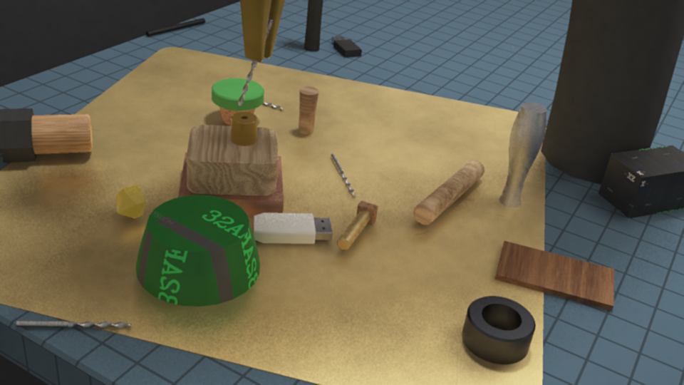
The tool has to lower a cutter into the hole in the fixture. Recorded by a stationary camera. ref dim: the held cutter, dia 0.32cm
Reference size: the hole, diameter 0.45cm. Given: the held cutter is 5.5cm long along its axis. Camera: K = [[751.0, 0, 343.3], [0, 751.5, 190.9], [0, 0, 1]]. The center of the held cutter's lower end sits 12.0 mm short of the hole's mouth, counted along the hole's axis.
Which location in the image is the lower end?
(239, 105)
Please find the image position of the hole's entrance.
(244, 117)
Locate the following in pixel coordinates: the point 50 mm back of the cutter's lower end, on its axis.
(267, 27)
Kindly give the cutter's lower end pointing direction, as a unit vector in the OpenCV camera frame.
[-0.38, 0.88, 0.28]
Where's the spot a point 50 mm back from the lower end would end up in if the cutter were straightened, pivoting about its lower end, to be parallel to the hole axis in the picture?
(241, 26)
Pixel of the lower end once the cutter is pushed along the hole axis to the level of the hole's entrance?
(238, 122)
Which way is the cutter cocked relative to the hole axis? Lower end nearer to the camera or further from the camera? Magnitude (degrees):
nearer, 12 degrees
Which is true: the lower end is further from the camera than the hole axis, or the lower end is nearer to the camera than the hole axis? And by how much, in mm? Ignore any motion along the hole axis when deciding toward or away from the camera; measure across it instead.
nearer, 8 mm
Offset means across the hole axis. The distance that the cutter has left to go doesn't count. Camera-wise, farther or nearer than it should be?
Nearer
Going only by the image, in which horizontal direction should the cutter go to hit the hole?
Rightward
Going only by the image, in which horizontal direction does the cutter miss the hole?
Leftward
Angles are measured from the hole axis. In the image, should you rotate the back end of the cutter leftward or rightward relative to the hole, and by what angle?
Leftward, 18°
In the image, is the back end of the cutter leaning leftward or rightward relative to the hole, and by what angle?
Rightward, 18°
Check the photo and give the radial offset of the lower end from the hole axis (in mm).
8 mm
